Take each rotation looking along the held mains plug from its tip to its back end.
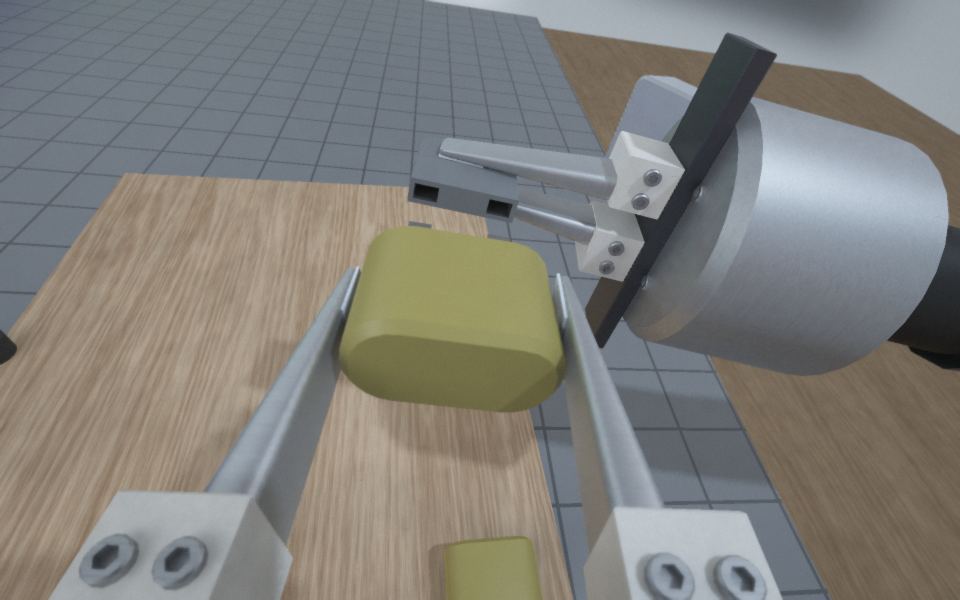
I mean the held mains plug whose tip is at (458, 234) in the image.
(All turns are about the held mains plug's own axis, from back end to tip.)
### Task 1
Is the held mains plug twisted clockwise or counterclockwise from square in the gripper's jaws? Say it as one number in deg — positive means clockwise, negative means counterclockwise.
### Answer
-10
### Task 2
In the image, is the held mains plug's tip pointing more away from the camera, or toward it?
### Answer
Away
